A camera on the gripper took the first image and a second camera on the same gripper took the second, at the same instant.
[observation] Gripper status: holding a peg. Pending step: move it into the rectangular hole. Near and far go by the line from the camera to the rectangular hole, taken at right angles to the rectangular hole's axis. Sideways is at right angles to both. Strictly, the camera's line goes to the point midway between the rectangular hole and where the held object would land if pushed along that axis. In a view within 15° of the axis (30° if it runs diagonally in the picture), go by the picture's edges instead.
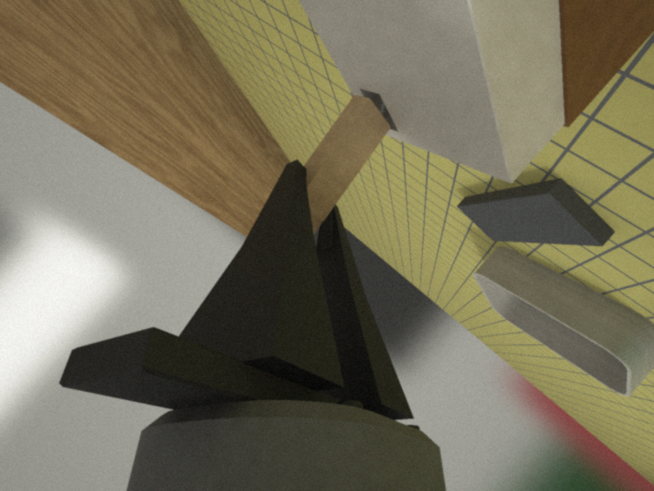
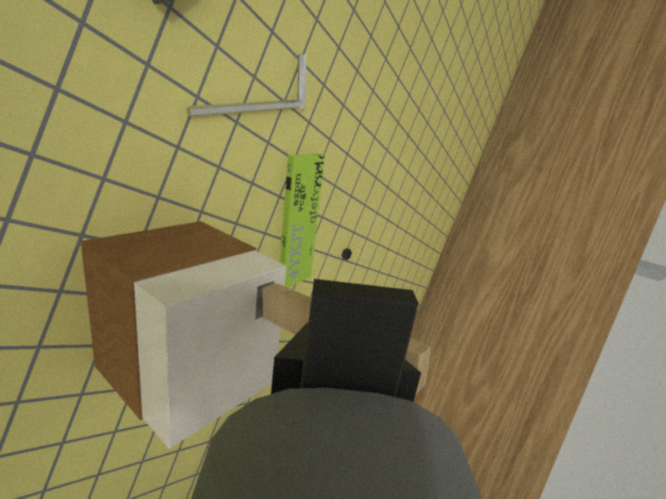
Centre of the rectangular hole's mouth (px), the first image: (379, 110)
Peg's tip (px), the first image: (373, 111)
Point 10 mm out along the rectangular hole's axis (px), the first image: (360, 131)
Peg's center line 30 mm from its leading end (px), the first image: (323, 180)
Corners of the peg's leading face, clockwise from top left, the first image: (354, 94), (370, 98), (390, 127), (375, 122)
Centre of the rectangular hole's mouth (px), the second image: (264, 300)
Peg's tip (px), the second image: (269, 300)
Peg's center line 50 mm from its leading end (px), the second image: (354, 339)
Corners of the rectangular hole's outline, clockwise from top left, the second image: (257, 286), (274, 280), (271, 312), (255, 319)
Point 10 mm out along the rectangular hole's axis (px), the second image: (279, 308)
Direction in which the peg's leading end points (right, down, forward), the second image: [-0.75, -0.21, 0.63]
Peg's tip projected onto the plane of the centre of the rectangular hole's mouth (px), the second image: (268, 299)
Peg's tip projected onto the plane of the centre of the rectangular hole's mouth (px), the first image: (375, 108)
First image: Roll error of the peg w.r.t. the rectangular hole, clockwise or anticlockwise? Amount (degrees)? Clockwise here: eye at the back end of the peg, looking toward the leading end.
0°
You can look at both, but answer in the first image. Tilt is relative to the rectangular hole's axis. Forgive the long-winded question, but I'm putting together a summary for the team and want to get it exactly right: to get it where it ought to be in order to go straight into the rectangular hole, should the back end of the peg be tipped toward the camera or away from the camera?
Toward
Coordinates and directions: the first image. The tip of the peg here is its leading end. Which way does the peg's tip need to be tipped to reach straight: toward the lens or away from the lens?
Away from the lens, by 3°.
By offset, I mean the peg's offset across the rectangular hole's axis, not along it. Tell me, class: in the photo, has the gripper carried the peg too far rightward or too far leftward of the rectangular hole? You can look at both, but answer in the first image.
It has carried it too far leftward.
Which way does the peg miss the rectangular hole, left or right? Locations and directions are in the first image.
left
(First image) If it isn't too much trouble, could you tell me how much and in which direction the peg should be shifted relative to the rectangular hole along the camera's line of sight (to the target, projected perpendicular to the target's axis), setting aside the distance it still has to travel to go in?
1 mm toward the camera
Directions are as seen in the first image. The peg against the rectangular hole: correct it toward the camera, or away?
toward the camera
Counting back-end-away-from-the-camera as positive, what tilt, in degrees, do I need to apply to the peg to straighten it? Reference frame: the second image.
6 degrees
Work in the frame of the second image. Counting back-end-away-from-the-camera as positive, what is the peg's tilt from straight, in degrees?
-6 degrees
